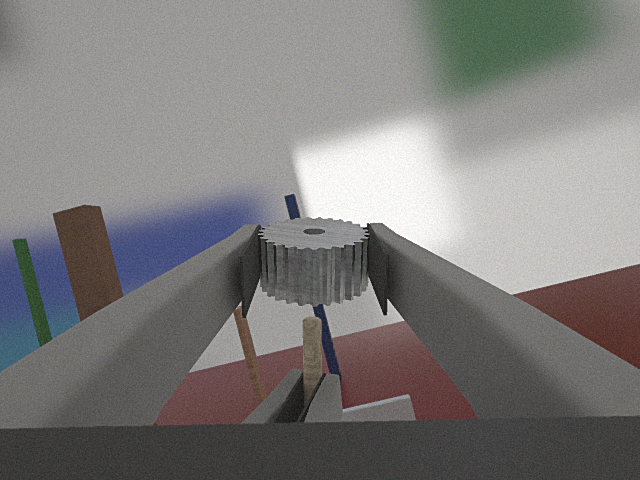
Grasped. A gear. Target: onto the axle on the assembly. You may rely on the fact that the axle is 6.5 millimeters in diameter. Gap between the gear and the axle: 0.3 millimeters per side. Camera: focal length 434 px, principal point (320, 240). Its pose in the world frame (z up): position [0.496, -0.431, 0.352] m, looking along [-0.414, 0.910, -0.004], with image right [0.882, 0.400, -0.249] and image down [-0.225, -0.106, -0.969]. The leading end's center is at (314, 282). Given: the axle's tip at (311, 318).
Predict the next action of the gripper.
Tilt the gear's back end 11.5° away from the viewer, pivoting on its leading end. Move the gear 1.0 mm to the left and 2.4 mm away from the viewer. Then guide it straight on.

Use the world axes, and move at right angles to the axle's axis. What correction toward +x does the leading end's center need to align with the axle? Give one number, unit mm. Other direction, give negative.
-1.9

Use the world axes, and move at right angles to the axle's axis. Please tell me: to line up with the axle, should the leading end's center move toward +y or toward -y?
+y

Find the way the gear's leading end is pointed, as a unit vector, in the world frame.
[-0.34, 0.18, -0.92]

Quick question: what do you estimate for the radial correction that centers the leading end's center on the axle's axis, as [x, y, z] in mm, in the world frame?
[-1.9, 1.8, 0.5]

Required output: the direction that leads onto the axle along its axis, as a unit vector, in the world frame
[-0.26, 0.00, -0.97]

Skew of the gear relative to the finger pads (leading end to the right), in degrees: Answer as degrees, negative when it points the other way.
-0.8
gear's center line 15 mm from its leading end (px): (314, 239)
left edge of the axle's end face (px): (304, 318)
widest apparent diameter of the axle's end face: 14 px
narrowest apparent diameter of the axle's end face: 4 px
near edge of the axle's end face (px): (311, 320)
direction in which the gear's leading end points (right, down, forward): [0.00, 0.95, 0.31]
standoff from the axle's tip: 13.2 mm
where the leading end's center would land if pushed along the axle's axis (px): (314, 320)
